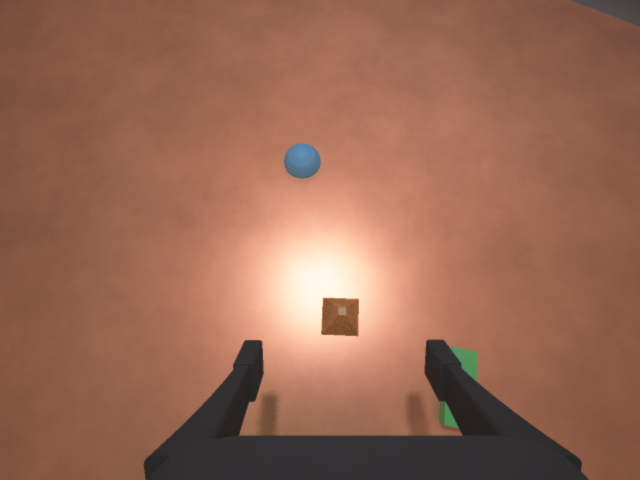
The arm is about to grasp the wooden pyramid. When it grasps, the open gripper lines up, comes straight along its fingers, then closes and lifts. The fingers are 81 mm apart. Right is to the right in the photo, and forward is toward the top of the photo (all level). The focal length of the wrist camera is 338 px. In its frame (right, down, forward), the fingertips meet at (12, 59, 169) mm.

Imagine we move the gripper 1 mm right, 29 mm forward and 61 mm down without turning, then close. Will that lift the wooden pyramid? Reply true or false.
false

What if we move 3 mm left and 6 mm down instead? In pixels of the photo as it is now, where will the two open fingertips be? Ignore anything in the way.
(259, 357) and (415, 356)

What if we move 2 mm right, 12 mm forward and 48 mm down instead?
(279, 337) and (404, 337)

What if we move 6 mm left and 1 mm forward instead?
(250, 355) and (412, 354)

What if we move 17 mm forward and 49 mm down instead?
(277, 331) and (401, 330)
